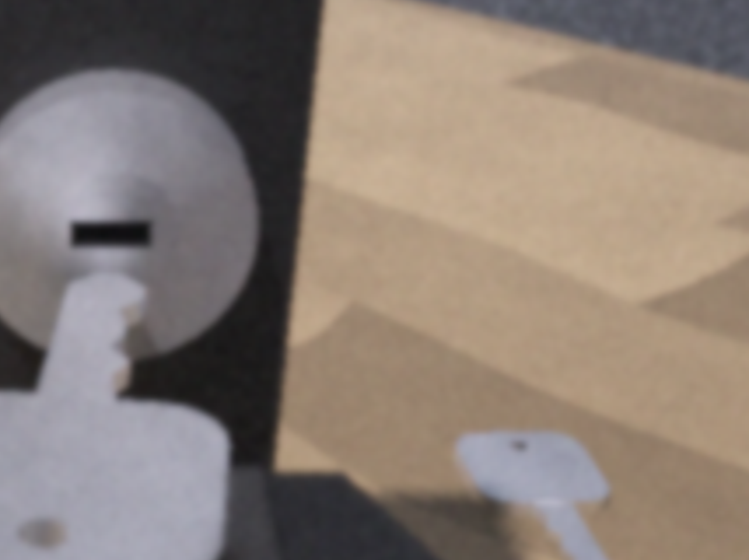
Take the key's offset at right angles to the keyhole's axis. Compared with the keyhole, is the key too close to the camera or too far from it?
Too far
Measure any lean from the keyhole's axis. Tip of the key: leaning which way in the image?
Right
